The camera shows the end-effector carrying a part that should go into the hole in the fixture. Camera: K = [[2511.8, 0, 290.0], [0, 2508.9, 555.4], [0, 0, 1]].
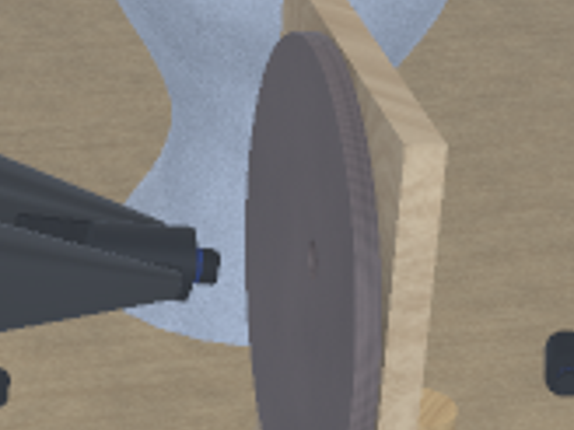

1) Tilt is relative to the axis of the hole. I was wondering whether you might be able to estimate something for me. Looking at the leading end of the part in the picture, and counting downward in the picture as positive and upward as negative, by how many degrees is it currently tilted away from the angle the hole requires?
+8°
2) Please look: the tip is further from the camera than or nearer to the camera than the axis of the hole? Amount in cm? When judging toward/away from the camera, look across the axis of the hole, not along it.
Hard to tell from this view: somewhere between 0.90 cm nearer and 0.60 cm further. I'd look again from closer, or from another side.
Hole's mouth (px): (312,260)
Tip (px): (216,267)
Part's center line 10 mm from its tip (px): (169,262)
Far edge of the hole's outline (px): (308,260)
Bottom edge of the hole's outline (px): (313,281)
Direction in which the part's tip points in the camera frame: [0.97, 0.08, 0.23]
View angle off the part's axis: 79 degrees
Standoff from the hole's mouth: 2.13 cm
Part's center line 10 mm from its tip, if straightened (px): (169,269)
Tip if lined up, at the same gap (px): (214,263)
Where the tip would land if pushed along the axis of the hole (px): (314,264)
